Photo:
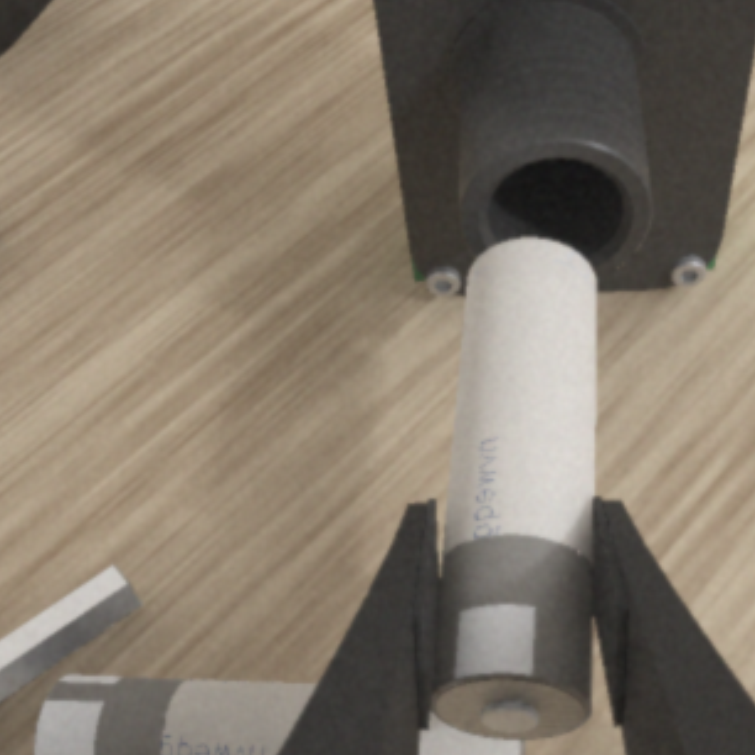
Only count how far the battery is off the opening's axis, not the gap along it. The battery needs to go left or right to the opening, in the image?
Right
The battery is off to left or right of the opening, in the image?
Left
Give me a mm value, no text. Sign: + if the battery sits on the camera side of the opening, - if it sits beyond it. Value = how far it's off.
-7.3
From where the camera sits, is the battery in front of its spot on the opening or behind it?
behind
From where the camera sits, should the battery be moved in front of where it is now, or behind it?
in front
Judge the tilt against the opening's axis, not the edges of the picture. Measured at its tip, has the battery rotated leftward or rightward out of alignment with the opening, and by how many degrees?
Rightward, 4°
